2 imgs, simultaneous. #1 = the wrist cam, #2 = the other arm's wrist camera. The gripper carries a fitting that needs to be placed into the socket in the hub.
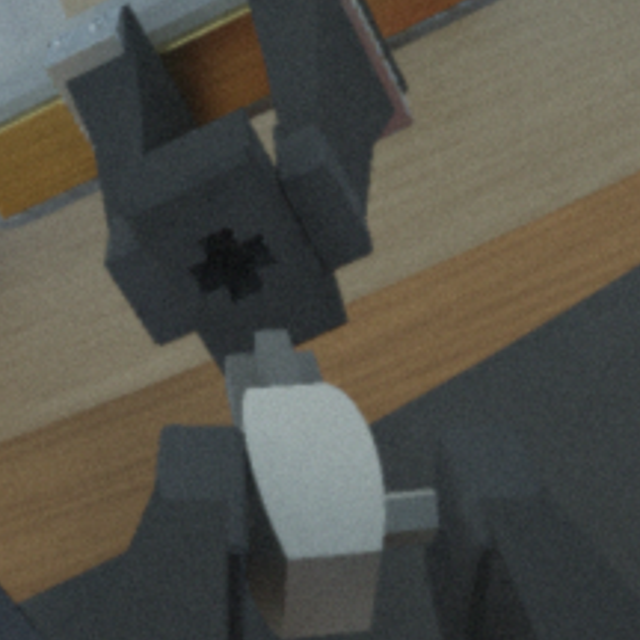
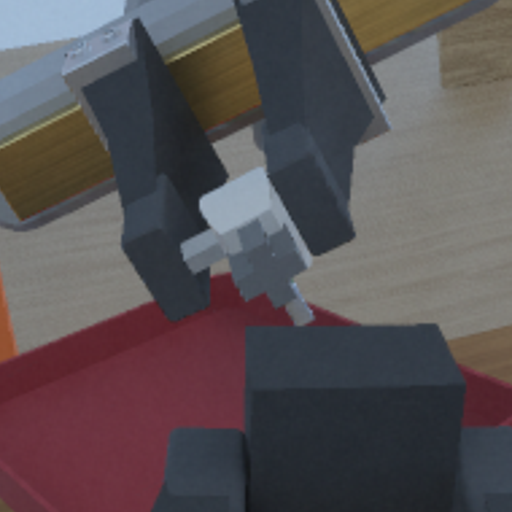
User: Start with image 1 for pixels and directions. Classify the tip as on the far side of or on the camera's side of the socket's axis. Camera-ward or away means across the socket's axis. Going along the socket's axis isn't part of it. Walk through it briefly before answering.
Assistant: Image 1: tip at (268, 364), socket at (232, 266)
Image 2: tip at (271, 275), socket at (335, 440)
Let g be the gap along the axis, d the offset away from image 1's camera, and s the offset to the right in image 1
s ≈ 3.0 mm
In image 1 it looks 12.2 mm out along the axis: 0.49 g + 0.87 d - 0.01 s = 12.2
In image 2 it looks 25.5 mm out along the axis: 0.53 g - 0.84 d - 0.1 s = 25.5
Solving: g = 37.5 mm, d = -7.1 mm
Answer: Camera's side
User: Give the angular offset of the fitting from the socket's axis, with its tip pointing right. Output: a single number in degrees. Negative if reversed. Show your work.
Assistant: Tip at (268, 364)
30 mm back along its center line: (315, 541)
If it were straight, that would be at (294, 533)
The difference has a component of 20.7 px right
At about 10.29 px/mm, that's 20.7 / 10.29 = 2.0 mm
Its rear end leans asin(2.0 / 30) = 4° that way, so its tip points left
Answer: -4
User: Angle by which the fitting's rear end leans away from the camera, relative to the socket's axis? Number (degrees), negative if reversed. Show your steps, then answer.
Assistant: Tip at (268, 364)
30 mm back along its center line: (315, 541)
If it were straight, that would be at (294, 533)
The difference has a component of 11.5 px away from the camera
At about 7.33 px/mm, that's 11.5 / 7.33 = 1.6 mm
Its rear end leans asin(1.6 / 30) = 3° that way, so its tip points towards the camera
Answer: 3
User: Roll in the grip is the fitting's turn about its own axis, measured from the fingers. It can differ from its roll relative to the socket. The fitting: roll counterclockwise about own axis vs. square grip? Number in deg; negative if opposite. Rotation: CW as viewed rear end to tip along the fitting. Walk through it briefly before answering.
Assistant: Across its tip, its midline runs from (226, 367) to (309, 362)
Square in the fingers, that would run from (226, 367) to (309, 361)
So it's rolled about 0°
Answer: 0
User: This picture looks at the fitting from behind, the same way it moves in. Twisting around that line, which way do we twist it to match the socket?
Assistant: Counterclockwise.
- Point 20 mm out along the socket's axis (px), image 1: (240, 339)
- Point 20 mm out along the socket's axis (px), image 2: (318, 363)
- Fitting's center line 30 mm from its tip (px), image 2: (252, 221)
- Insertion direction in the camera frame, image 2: [0.05, 0.21, -0.98]
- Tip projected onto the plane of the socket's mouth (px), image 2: (291, 399)
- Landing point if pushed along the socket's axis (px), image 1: (247, 220)
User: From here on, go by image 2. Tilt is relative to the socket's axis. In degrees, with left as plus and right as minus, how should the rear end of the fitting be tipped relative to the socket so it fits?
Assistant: -3°
